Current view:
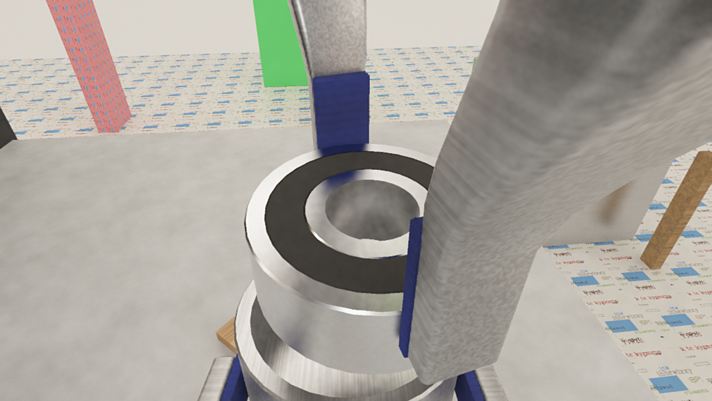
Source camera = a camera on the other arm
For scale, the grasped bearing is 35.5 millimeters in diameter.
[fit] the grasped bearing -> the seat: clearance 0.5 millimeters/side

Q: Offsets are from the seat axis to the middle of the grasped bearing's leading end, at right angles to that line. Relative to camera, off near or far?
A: Near
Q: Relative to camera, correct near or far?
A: Far
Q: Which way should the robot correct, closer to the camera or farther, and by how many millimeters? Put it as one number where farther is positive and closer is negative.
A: +3.5 mm
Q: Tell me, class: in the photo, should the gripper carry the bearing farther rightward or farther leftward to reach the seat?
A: It should carry it farther leftward.
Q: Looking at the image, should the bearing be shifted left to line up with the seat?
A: Yes
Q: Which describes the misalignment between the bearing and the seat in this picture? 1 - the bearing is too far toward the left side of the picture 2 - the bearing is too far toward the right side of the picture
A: 2
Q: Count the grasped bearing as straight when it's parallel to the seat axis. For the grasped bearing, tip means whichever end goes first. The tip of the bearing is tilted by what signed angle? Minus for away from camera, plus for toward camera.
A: -7°
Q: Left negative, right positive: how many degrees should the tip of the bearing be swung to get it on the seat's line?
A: 2°
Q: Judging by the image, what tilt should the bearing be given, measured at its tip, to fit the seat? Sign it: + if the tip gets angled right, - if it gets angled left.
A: 2°
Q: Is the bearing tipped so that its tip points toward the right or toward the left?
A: Its tip points toward the left.
